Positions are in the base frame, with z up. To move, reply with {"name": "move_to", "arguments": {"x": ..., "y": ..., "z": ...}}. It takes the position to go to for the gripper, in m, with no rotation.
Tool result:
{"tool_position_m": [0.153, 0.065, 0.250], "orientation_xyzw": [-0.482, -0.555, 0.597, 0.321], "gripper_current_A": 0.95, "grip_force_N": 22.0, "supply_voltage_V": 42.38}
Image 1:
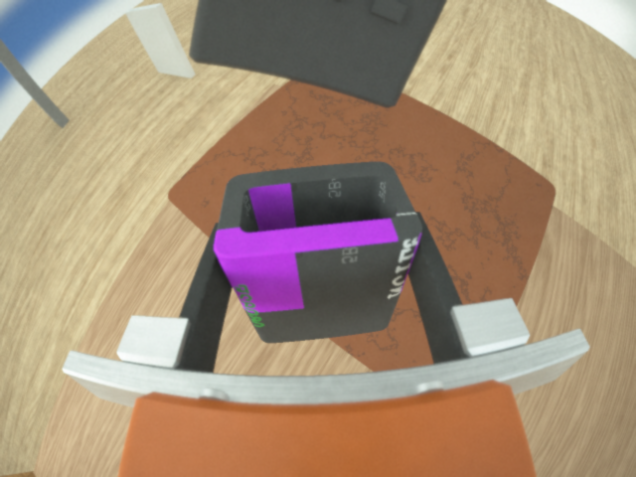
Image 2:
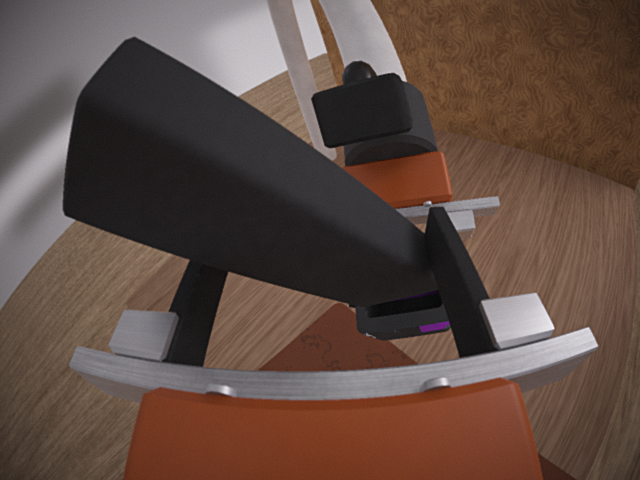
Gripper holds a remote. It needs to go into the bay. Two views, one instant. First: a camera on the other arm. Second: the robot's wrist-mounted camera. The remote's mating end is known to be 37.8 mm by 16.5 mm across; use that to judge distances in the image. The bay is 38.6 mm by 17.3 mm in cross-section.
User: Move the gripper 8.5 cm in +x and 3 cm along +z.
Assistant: {"name": "move_to", "arguments": {"x": 0.238, "y": 0.065, "z": 0.280}}
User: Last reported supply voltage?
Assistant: 42.38 V
